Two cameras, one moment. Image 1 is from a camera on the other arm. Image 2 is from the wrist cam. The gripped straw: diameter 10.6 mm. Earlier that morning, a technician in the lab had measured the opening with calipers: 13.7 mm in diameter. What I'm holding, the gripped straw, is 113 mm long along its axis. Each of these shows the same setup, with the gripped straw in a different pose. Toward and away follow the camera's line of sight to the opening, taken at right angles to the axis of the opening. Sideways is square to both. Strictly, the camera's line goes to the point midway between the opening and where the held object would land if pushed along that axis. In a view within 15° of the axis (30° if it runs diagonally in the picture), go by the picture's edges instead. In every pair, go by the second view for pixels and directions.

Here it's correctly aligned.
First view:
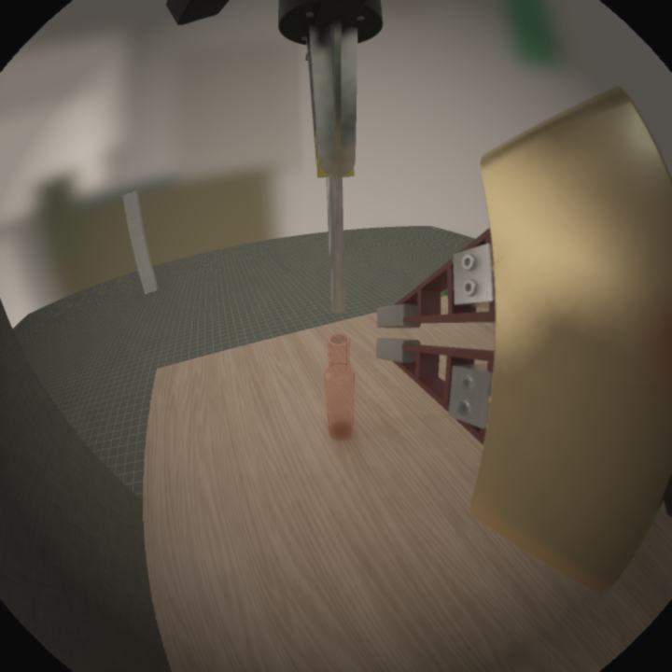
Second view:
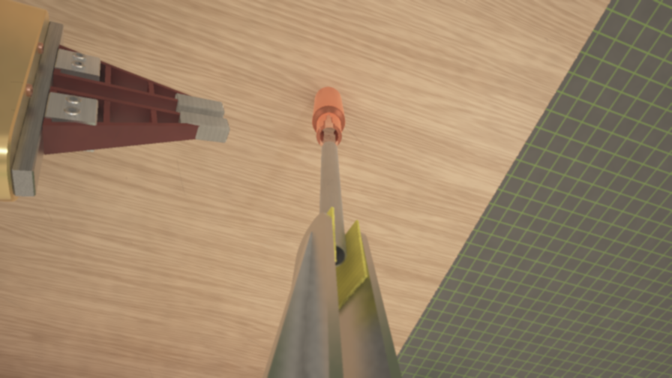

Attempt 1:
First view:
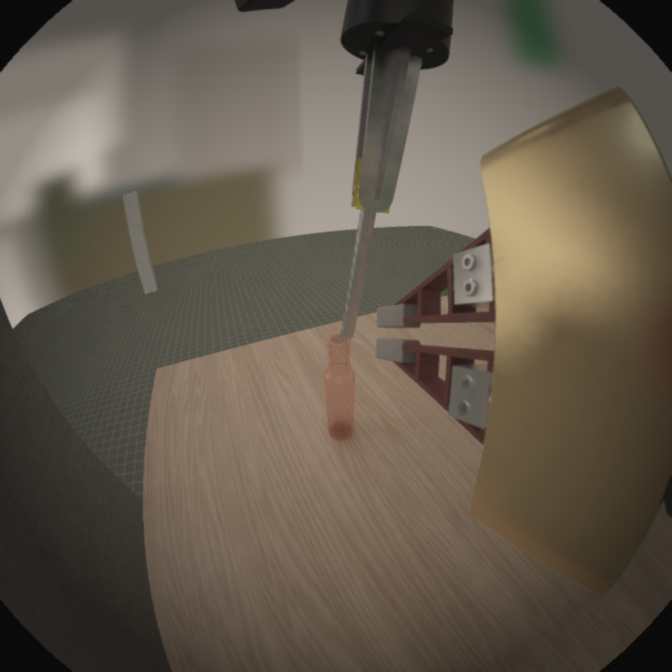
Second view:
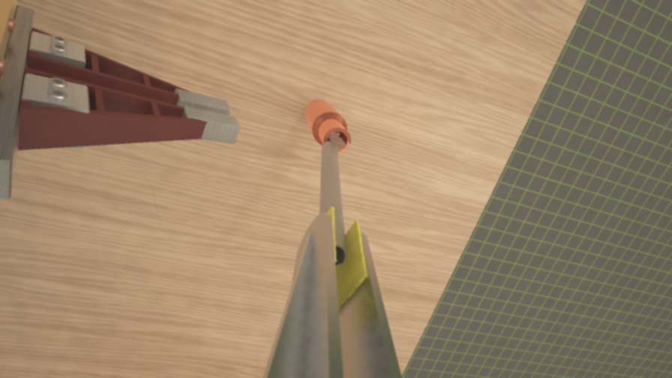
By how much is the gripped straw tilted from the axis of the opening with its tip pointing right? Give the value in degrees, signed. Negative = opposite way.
9

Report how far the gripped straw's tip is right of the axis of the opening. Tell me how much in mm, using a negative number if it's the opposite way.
-7.1

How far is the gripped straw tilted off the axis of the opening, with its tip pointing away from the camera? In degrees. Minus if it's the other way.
-1

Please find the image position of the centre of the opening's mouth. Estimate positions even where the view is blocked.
x=337, y=141

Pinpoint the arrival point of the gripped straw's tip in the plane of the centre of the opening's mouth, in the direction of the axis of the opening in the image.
x=328, y=146

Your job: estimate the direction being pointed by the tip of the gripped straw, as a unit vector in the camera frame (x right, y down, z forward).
[-0.03, -0.45, 0.89]

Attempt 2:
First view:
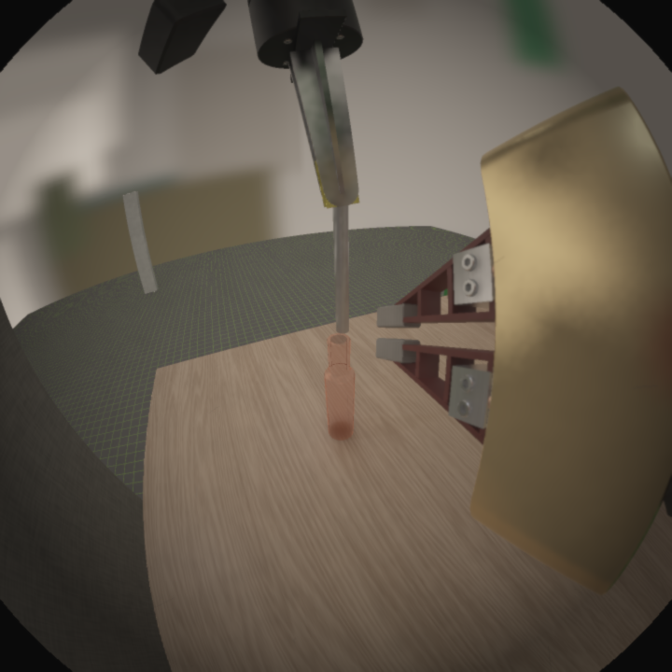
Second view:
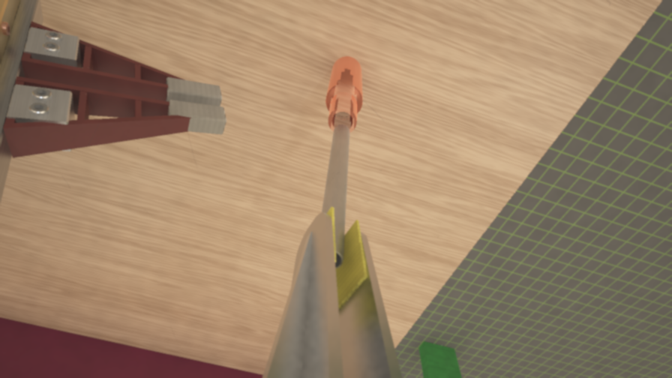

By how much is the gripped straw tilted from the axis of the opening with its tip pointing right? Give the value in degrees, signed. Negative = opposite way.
0

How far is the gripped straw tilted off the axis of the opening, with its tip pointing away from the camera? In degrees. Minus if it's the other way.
0

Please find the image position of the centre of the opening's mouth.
x=342, y=121

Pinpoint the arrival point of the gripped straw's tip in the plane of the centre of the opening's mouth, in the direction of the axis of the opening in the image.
x=342, y=127

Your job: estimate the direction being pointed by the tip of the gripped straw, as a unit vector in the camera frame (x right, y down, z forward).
[0.06, -0.55, 0.83]

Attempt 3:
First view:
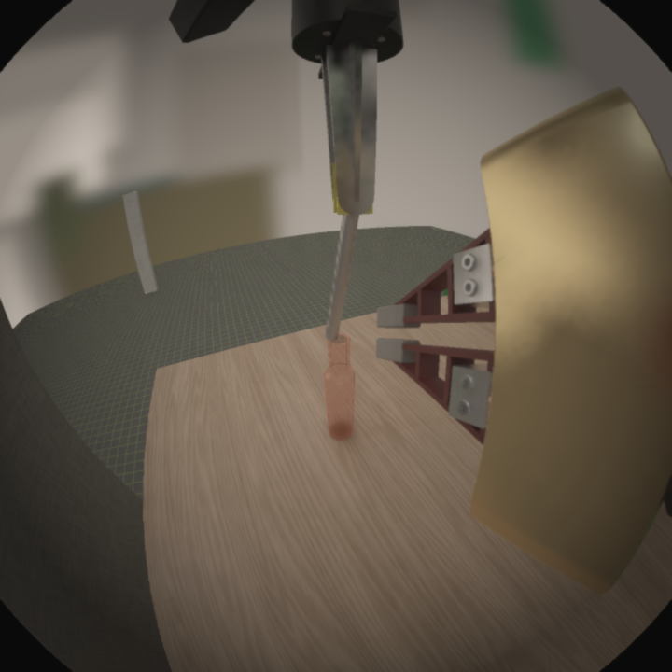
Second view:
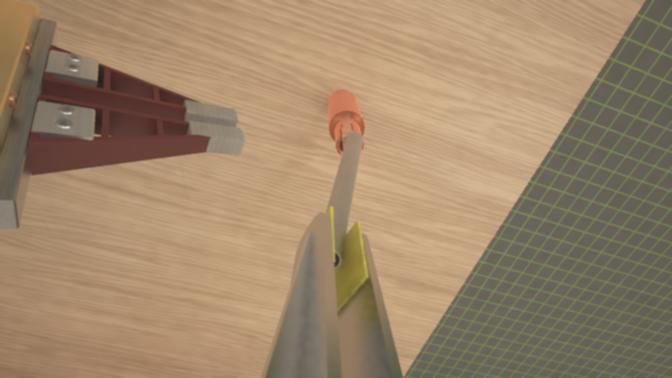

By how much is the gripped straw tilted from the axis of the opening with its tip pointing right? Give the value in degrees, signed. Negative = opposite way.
10

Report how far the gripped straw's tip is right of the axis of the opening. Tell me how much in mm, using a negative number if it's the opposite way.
3.9

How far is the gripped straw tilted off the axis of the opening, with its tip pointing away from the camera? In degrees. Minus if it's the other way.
-2

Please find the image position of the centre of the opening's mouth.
x=349, y=145

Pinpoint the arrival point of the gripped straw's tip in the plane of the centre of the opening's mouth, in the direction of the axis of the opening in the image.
x=354, y=137

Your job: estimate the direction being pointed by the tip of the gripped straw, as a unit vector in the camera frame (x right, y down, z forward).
[0.14, -0.51, 0.85]
